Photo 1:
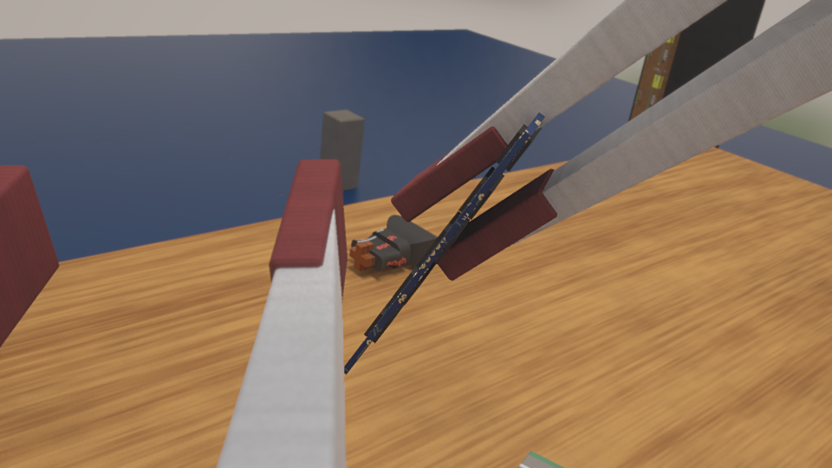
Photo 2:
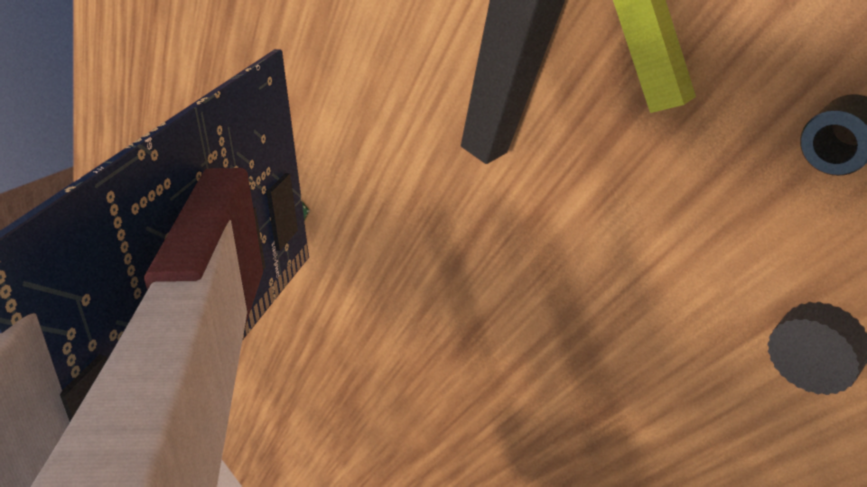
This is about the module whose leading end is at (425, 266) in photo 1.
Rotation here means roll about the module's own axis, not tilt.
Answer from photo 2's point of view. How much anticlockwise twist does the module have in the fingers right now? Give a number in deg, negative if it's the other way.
-17
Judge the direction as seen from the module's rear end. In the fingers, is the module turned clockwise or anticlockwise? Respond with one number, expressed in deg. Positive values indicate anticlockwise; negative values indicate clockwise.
-17
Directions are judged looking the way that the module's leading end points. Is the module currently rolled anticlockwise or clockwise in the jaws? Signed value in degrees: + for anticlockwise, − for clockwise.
-17
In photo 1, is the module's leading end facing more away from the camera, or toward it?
Toward
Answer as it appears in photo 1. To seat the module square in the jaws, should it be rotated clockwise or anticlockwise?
Clockwise
